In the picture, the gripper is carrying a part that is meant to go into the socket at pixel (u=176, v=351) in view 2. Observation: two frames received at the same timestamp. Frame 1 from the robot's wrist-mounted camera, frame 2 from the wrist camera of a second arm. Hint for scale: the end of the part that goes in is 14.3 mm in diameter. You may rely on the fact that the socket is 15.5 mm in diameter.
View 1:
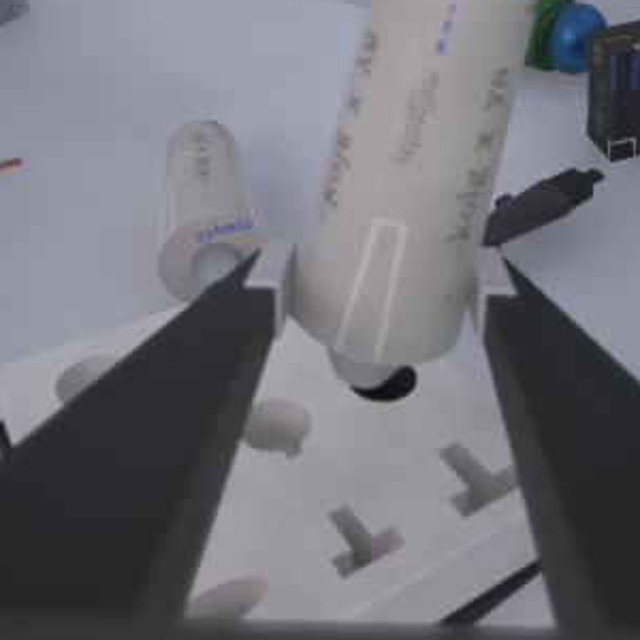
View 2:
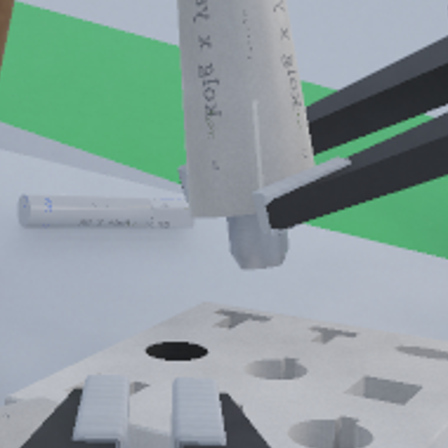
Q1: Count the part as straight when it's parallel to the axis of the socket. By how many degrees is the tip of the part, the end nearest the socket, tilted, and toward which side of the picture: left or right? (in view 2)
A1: 8° to the right
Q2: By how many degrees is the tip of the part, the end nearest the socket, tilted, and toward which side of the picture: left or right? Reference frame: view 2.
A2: 8° to the right
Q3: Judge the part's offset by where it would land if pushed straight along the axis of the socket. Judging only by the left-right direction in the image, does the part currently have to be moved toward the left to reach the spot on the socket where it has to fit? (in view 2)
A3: Yes
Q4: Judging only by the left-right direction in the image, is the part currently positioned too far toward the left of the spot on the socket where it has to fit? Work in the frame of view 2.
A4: No
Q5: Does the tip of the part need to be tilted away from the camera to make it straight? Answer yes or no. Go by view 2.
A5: yes
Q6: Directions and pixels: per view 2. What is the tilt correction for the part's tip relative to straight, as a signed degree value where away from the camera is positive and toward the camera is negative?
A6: +8°
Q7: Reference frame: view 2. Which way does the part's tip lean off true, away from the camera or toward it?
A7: Toward
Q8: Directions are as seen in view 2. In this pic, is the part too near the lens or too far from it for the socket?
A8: Too far
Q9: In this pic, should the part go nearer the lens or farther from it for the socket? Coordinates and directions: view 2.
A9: Nearer
